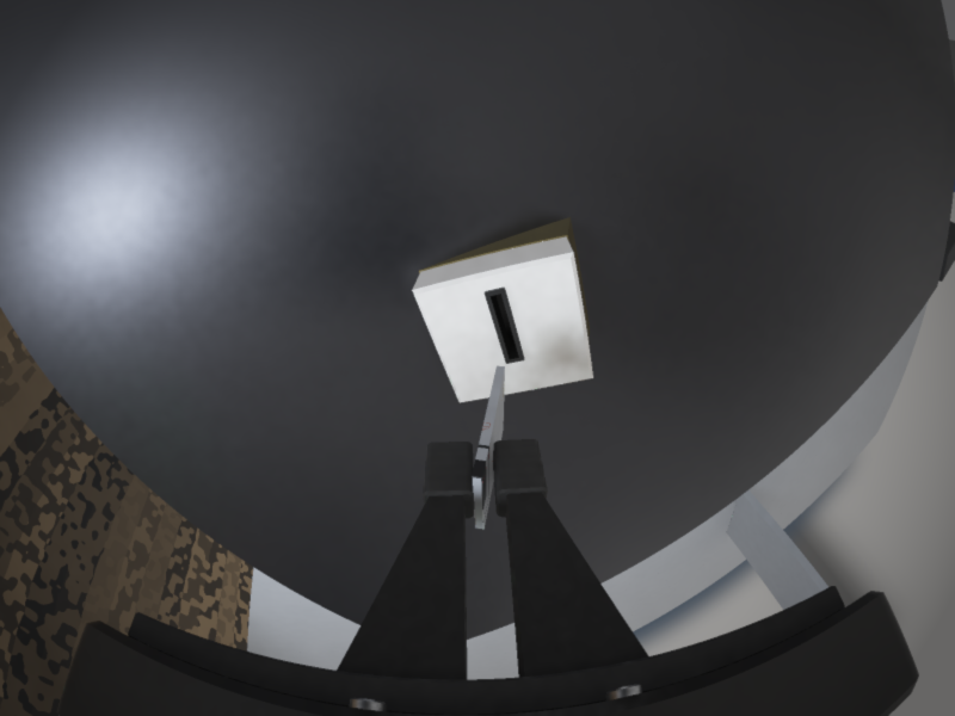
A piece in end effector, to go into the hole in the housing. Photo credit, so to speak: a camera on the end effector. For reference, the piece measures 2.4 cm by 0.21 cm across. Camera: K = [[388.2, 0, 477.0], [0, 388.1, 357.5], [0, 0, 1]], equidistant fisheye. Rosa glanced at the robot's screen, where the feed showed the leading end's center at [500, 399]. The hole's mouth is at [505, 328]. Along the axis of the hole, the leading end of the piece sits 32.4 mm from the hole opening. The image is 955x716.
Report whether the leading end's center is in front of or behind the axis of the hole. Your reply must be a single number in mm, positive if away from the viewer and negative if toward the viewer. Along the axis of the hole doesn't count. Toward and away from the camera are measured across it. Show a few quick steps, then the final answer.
Leading end at [500, 399], hole at [505, 328]
Gap along the axis ≈ 32.4 mm
Pushed straight in, it lands at [501, 333]
Its miss has a component of 5.0 px away from the viewer
Scale that way ≈ 2.56 px/mm
Offset = 5.0 / 2.56 = 2.0 mm
Final answer: 2.0
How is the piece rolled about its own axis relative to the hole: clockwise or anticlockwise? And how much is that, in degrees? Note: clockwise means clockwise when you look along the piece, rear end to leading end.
Clockwise, 15°
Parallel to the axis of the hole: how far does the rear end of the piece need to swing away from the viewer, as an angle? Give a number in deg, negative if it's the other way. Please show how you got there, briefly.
Leading end at [500, 399]
30 mm back along its center line: [480, 498]
If it were straight, that would be at [497, 494]
The difference has a component of 6.0 px away from the viewer
At about 2.53 px/mm, that's 6.0 / 2.53 = 2.4 mm
Its rear end leans asin(2.4 / 30) = 5° that way, so its leading end points toward the viewer
Final answer: -5
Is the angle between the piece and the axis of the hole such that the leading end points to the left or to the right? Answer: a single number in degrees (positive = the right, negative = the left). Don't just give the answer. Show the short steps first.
Leading end at [500, 399]
30 mm back along its center line: [480, 498]
If it were straight, that would be at [497, 494]
The difference has a component of 17.7 px to the left
At about 4.7 px/mm, that's 17.7 / 4.7 = 3.8 mm
Its rear end leans asin(3.8 / 30) = 7° that way, so its leading end points to the right
Final answer: 7
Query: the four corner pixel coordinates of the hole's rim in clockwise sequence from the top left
[489, 296], [501, 293], [519, 357], [509, 359]
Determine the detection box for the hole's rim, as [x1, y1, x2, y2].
[489, 293, 519, 359]
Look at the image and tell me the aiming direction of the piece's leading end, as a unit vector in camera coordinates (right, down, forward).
[0.18, -0.65, 0.74]
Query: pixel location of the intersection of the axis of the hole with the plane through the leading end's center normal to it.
[505, 393]
